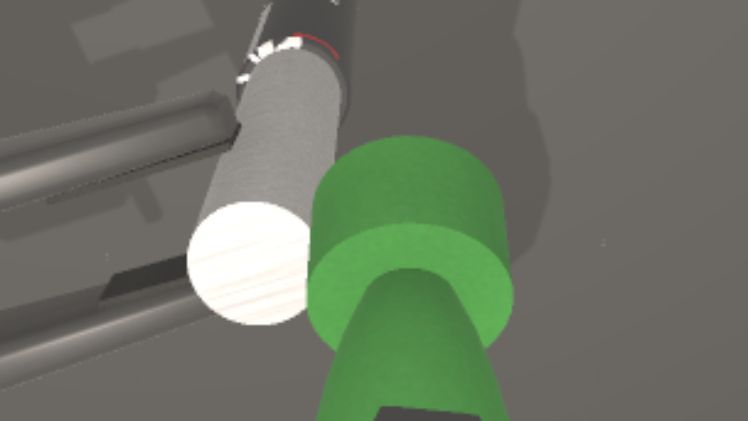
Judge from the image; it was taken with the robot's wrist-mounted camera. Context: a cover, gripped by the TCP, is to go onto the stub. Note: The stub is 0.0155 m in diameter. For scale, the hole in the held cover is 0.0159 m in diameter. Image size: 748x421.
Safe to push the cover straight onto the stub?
No. Swing the cover's tail end 17.2 degrees toward the camera, pivoting on its leading end. Move the cover 16.1 mm left and 10.4 mm away from the camera. Then slide it straight on.

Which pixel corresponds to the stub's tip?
(255, 265)

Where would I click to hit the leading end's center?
(407, 212)

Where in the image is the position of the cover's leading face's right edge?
(501, 220)

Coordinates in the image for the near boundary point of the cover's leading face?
(420, 134)

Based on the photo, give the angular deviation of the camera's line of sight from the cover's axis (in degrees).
39.6 degrees

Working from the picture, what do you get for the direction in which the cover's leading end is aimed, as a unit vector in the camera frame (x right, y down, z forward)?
[0.00, -0.72, 0.70]

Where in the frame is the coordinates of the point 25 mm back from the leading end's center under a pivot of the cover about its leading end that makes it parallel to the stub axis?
(413, 322)

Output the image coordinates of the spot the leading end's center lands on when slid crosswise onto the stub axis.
(250, 286)
